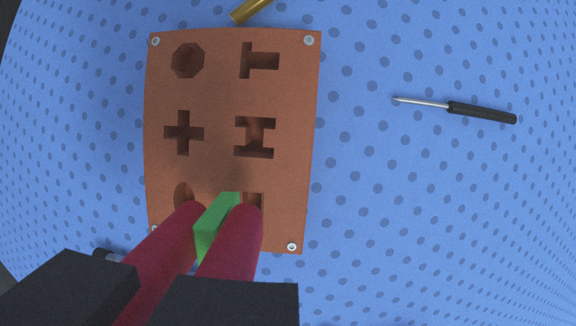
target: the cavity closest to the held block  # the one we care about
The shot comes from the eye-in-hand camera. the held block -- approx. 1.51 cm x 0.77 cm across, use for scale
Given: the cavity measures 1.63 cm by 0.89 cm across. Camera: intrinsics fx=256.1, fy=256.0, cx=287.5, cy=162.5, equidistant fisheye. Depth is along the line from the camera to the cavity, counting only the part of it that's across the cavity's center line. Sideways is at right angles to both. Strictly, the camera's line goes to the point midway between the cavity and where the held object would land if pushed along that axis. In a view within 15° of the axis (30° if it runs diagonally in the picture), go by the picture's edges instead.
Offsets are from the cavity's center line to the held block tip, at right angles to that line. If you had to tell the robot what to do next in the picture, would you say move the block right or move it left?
I'd say move it right.
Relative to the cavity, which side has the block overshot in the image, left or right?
Left
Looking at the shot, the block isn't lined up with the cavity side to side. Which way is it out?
Left
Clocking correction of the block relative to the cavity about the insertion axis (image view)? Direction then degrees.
CW 3 deg
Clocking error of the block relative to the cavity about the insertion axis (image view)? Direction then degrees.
CCW 3 deg
